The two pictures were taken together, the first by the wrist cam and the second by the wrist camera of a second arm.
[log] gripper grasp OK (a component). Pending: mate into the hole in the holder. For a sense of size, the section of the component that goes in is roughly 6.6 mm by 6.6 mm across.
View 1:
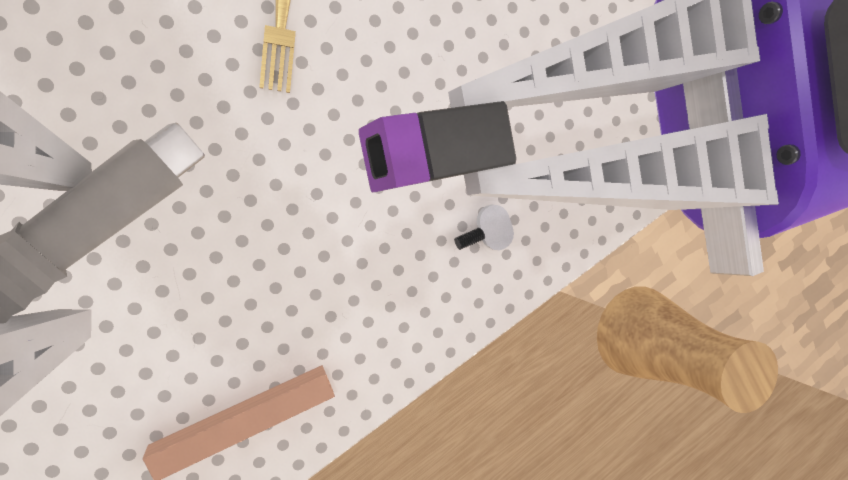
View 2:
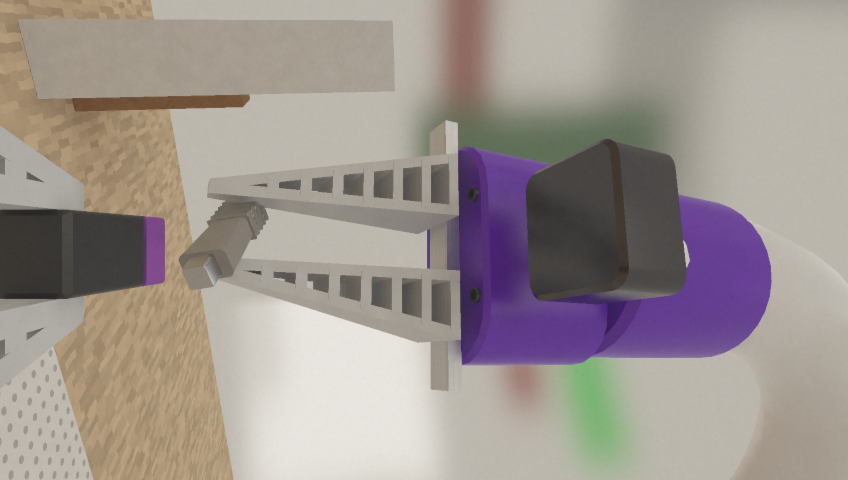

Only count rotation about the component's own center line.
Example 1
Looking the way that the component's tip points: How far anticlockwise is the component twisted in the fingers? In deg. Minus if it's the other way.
-10

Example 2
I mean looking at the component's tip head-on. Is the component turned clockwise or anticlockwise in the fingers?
Anticlockwise

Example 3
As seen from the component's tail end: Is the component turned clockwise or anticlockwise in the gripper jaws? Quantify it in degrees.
Clockwise, 10°

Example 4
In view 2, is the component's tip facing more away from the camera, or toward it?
Toward

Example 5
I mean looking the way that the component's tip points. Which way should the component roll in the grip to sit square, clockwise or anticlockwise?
Anticlockwise
